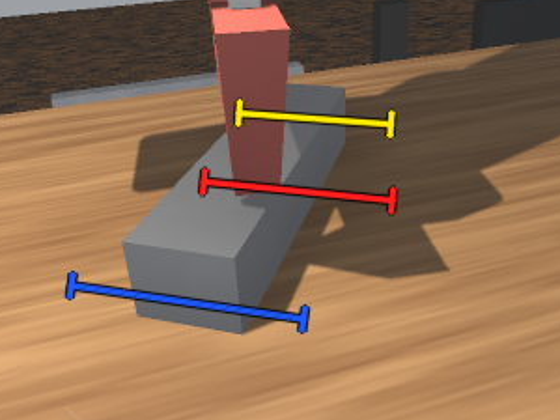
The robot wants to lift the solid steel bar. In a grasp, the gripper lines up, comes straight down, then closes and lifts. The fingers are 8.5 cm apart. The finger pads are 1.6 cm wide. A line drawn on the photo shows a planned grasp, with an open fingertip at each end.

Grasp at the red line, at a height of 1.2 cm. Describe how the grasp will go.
It's held firmly, and lifts cleanly.
